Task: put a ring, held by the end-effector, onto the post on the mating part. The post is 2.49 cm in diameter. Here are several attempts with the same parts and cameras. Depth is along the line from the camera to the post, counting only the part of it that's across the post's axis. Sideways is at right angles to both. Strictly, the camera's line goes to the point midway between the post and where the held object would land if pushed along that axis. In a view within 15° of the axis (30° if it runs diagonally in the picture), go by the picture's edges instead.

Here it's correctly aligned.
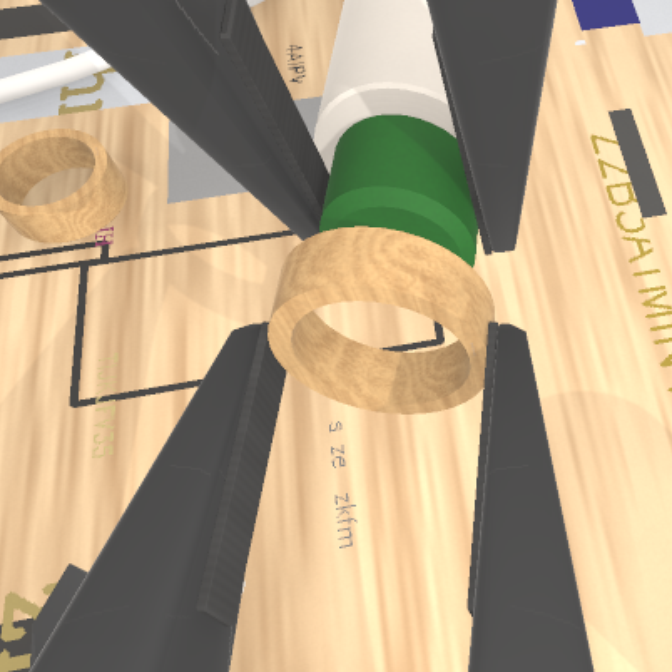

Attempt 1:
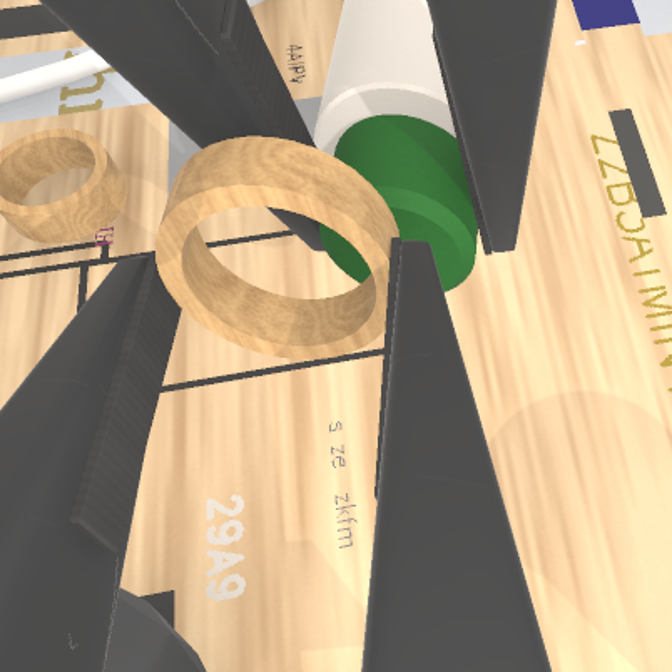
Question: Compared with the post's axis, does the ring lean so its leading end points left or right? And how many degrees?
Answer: left, 3°
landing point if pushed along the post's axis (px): [293, 222]
